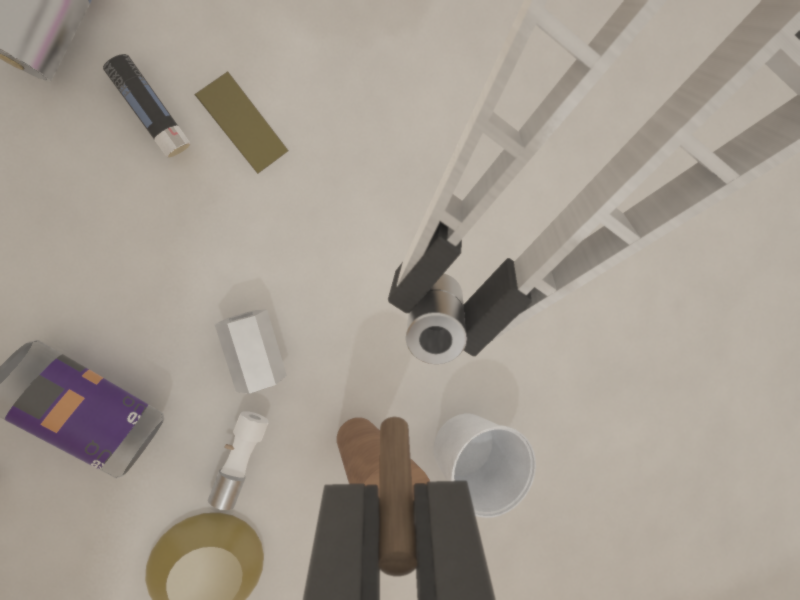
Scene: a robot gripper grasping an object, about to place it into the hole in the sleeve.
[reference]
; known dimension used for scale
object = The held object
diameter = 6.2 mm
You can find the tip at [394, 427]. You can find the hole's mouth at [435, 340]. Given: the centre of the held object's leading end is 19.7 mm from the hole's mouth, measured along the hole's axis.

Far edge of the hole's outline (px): [434, 354]
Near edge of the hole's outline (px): [437, 325]
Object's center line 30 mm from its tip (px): [397, 552]
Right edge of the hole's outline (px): [452, 341]
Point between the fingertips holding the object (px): [396, 502]
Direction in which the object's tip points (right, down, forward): [-0.02, -0.46, 0.89]
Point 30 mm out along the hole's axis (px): [434, 425]
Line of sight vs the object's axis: 41.7°
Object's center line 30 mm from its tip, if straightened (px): [379, 553]
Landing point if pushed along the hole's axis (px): [400, 373]
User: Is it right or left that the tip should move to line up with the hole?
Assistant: Right
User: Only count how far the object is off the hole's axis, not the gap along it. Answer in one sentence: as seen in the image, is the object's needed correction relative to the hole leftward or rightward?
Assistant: Its needed correction is rightward.
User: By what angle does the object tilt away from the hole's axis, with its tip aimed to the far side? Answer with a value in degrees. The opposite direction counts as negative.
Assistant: 0.7
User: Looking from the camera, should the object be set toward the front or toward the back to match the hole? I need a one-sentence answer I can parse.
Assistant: It should be set toward the front.
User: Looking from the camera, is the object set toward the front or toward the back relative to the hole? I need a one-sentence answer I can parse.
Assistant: It is set toward the back.
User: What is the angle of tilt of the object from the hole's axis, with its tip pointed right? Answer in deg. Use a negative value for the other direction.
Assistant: -5.8
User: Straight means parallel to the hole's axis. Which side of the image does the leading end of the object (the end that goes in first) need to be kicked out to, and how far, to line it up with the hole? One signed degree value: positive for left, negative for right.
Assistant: -5.8°
